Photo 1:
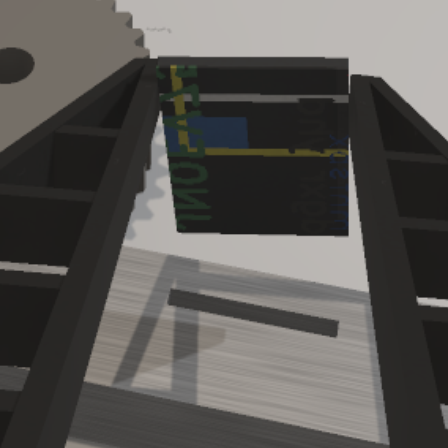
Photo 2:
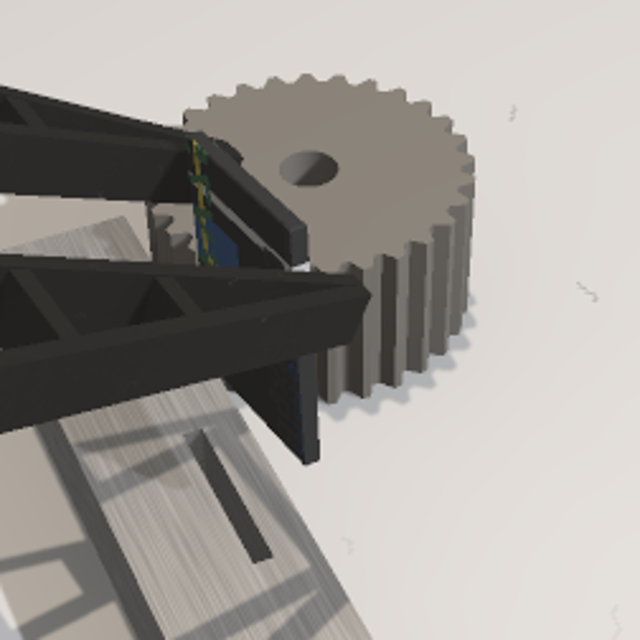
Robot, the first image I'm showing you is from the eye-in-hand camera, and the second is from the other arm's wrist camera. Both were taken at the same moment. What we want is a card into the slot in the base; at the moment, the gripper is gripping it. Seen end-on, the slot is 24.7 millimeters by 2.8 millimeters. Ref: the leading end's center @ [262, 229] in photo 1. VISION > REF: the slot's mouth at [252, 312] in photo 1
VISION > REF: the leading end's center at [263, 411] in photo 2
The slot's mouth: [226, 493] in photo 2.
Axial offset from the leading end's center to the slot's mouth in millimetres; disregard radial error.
11.8 mm

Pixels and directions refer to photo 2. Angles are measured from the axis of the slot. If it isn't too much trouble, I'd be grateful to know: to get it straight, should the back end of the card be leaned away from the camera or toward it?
Toward

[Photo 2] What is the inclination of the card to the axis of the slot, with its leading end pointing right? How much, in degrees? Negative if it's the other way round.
+1

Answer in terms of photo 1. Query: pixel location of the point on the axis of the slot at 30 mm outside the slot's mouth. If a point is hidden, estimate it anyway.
[264, 174]

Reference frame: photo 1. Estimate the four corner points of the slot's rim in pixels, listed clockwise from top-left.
[170, 288], [339, 320], [336, 338], [166, 304]

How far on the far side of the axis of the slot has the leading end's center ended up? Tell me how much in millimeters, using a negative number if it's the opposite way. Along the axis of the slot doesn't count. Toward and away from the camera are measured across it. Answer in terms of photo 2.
+1.9

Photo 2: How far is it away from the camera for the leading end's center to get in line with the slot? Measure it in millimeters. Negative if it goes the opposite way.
-1.9

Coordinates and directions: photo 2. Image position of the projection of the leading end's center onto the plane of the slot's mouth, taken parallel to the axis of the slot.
[266, 480]

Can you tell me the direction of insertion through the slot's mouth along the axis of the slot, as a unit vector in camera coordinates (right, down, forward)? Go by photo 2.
[0.04, 0.63, 0.78]

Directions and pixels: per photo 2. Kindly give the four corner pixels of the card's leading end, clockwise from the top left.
[209, 365], [224, 359], [320, 461], [305, 467]

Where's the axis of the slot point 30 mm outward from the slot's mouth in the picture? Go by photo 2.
[212, 308]

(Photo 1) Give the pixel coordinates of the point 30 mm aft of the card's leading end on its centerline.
[252, 73]

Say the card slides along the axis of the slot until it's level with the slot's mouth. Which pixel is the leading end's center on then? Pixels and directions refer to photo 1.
[258, 280]

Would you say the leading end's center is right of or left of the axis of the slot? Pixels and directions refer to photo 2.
Right

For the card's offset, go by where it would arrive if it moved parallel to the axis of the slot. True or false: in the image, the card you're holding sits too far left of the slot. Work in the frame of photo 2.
False

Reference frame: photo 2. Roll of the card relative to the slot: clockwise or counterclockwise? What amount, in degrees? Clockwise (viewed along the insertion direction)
Counterclockwise, 7 deg
